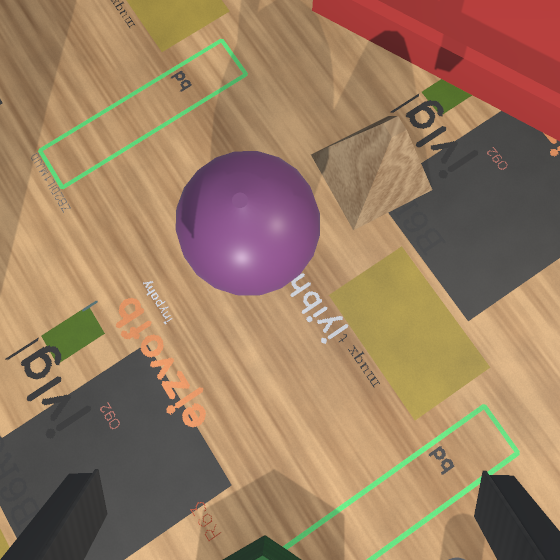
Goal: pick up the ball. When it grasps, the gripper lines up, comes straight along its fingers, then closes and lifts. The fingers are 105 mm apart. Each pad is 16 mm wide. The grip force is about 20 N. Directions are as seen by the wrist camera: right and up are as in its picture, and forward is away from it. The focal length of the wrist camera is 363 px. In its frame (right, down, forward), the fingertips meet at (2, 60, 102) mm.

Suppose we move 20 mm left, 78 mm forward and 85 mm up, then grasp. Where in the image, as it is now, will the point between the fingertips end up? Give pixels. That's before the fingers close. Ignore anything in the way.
(244, 228)

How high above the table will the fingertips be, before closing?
42 mm

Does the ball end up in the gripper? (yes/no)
yes
